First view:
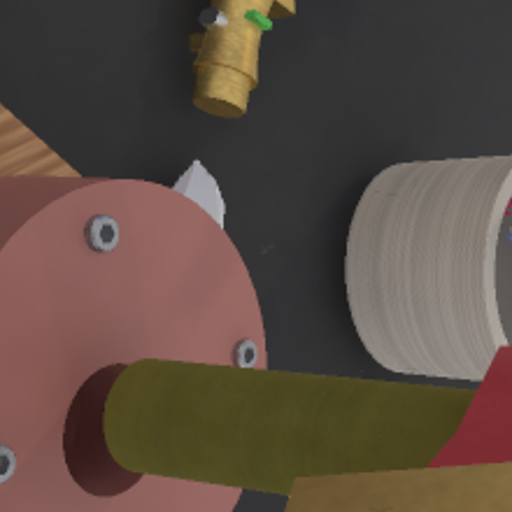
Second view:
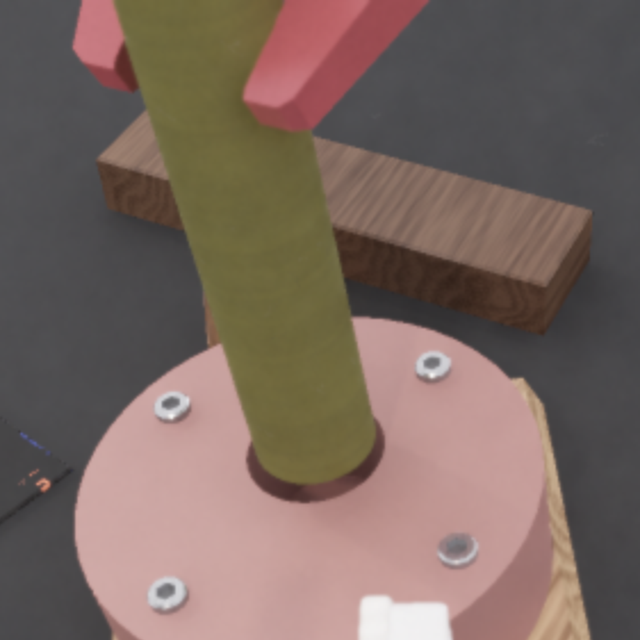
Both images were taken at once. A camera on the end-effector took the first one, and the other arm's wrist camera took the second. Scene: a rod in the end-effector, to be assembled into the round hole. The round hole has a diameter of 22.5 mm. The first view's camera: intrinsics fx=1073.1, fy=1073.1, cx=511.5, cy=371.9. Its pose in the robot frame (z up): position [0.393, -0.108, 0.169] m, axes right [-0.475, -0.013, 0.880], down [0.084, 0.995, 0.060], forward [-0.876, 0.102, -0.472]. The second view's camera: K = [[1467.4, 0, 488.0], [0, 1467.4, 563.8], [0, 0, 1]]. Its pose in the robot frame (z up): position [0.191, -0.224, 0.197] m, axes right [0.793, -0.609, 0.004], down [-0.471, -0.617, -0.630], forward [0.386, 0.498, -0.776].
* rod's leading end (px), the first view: [136, 414]
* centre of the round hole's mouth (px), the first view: [115, 430]
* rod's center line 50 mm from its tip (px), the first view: [400, 447]
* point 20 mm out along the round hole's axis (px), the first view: [211, 445]
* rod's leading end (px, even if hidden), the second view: [317, 446]
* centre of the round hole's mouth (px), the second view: [315, 449]
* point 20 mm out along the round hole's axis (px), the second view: [290, 358]
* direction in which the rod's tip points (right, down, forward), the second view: [0.09, 0.60, 0.79]
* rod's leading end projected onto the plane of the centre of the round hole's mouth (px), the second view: [322, 462]
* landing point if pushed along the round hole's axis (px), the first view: [118, 411]
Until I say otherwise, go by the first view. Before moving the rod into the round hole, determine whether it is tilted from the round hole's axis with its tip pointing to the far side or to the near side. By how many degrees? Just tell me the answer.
0 degrees
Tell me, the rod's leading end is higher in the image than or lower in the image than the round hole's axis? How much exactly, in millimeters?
higher, 3.2 mm
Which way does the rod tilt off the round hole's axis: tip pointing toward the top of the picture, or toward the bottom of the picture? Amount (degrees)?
down, 1 degree
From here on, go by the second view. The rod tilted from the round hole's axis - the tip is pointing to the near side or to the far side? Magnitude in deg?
far side, 1 degree
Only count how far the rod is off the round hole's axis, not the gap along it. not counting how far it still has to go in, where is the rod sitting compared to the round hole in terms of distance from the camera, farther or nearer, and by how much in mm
nearer, 3.2 mm
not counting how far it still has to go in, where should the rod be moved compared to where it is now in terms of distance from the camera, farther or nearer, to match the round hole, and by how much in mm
farther, 3.2 mm
